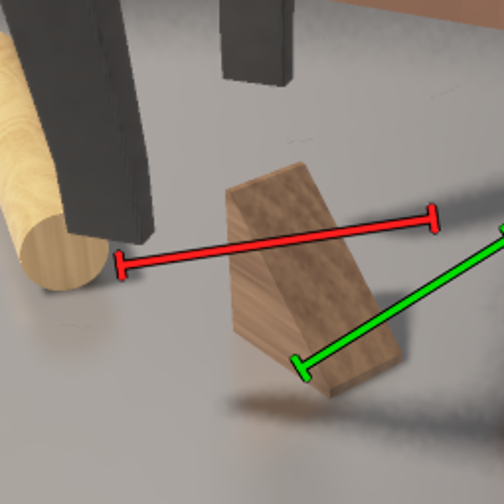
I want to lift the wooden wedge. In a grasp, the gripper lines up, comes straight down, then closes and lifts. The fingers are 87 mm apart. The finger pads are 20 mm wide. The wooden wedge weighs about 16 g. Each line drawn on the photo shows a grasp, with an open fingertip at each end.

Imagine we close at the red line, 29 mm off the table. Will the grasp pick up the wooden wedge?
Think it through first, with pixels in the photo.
Open fingertips: (120, 265) and (433, 218)
Way in: clear.
The fingers overlap it by 16 mm from their tips.
Width at the pads: 29 mm
Once gripped, the pads press on it about 10° from head-on.
Weight: about 16 g
Center of mass: (301, 289), 9 mm horizontally from the middle of where it's gripped
The pads can hold that.
Answer: Yes
